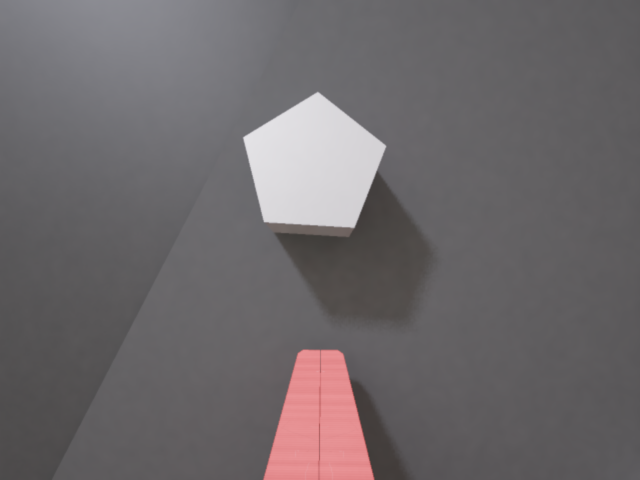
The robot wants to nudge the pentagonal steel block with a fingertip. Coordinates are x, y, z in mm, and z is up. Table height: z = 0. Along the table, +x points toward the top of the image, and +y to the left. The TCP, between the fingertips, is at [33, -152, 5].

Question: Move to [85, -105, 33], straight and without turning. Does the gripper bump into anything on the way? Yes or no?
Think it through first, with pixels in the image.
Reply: Path of the gripper's tip: [320, 359] to [99, 129]
Height above the table: 5 mm to 33 mm
Nothing is in the way.
Answer: No
